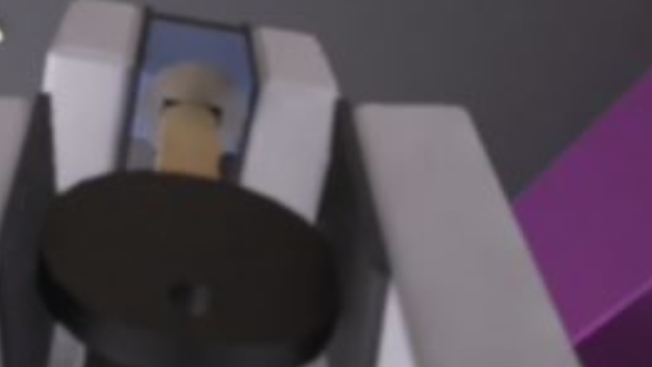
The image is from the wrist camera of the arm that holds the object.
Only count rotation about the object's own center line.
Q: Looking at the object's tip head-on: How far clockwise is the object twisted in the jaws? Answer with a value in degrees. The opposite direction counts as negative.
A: -9

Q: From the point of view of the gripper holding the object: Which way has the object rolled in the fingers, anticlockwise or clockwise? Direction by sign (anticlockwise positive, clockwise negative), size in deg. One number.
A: -9
